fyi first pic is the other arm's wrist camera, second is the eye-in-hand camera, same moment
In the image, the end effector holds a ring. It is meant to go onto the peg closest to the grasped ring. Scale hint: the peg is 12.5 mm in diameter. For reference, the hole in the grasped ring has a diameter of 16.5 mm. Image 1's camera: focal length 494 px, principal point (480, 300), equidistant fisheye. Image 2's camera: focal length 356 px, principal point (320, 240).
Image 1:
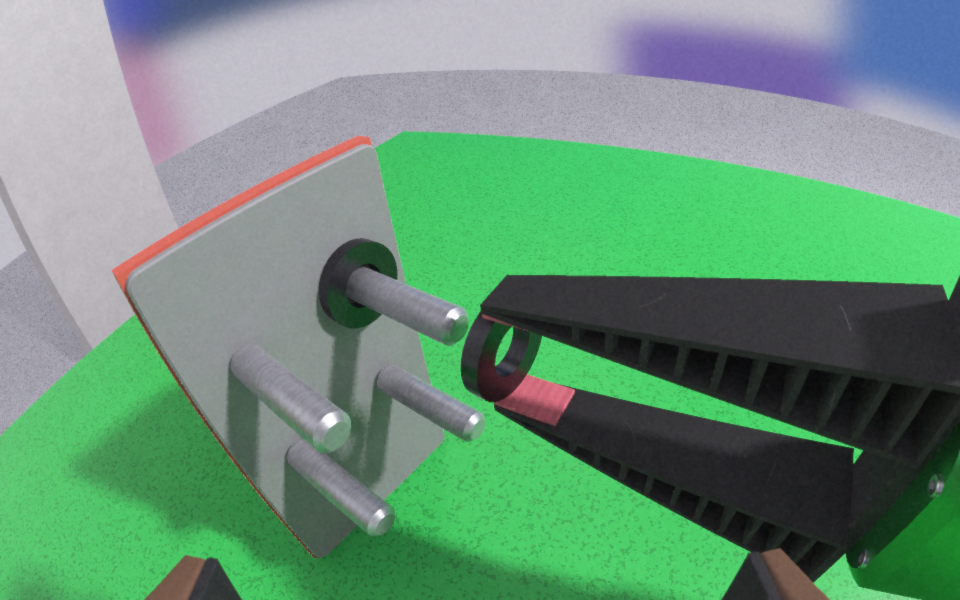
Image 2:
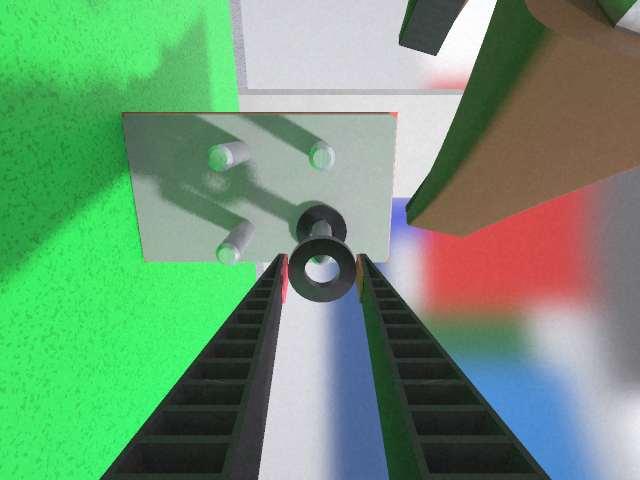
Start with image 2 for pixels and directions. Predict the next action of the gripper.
It's lined up and straight, so guide it straight on.

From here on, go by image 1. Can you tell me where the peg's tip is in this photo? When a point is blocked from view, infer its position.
(459, 328)

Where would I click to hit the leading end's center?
(496, 342)

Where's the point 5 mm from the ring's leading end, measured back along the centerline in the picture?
(510, 349)

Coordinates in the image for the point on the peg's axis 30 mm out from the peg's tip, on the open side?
(544, 366)

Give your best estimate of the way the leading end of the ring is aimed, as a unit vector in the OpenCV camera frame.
[-0.78, -0.31, 0.54]

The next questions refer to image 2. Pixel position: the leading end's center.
(322, 266)

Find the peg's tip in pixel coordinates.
(321, 255)

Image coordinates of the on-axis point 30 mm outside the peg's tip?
(322, 279)

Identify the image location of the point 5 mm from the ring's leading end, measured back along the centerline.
(322, 270)

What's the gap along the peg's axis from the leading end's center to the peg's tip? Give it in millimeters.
13.2 mm

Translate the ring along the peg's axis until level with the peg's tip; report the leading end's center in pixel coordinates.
(321, 257)

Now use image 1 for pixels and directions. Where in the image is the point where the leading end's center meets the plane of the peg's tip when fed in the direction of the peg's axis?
(461, 327)
